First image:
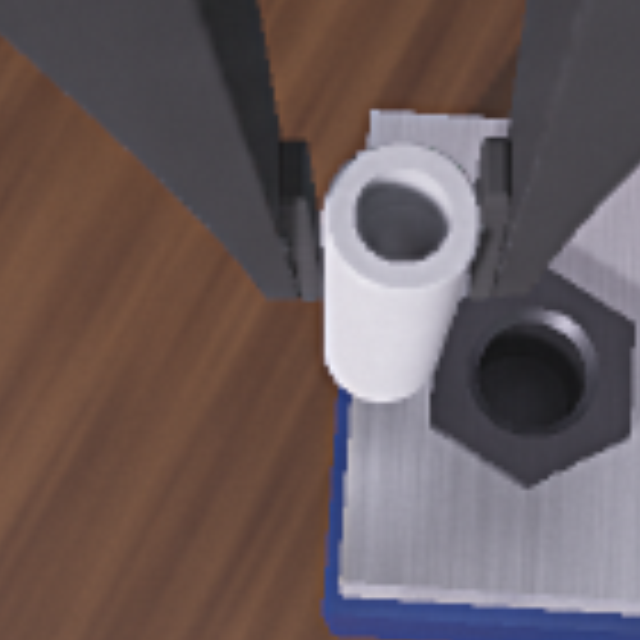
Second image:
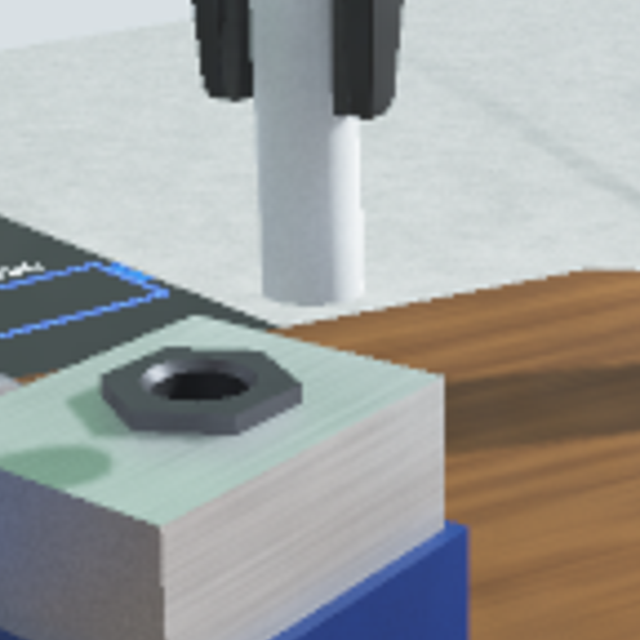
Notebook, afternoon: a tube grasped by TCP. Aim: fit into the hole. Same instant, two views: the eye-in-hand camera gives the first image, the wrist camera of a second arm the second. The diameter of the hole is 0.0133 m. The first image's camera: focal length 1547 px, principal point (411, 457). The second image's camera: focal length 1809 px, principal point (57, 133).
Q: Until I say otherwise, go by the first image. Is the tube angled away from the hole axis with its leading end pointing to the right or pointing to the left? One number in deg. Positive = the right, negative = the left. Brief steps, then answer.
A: Leading end at (382, 344)
30 mm back along its center line: (393, 273)
If it were straight, that would be at (384, 267)
The difference has a component of 9.2 px to the right
At about 10.89 px/mm, that's 9.2 / 10.89 = 0.8 mm
Its tail end leans asin(0.8 / 30) = 2° that way, so its leading end points to the left
Answer: -2
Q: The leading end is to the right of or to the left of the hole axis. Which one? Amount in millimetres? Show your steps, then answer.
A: Leading end at (382, 344), hole at (533, 372)
Gap along the axis ≈ 15.7 mm
Pushed straight in, it lands at (381, 375)
Its miss has a component of 152.3 px to the left
Scale that way ≈ 8.25 px/mm
Offset = 152.3 / 8.25 = 18.5 mm
Answer: 18.5 mm left
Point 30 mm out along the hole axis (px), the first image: (563, 308)
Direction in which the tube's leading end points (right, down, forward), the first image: [-0.05, 0.15, 0.99]
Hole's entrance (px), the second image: (198, 379)
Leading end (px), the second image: (312, 291)
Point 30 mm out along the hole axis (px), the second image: (191, 166)
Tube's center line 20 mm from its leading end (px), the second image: (307, 138)
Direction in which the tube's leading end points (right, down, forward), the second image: [0.06, 0.98, 0.20]
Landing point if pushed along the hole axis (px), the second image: (315, 406)
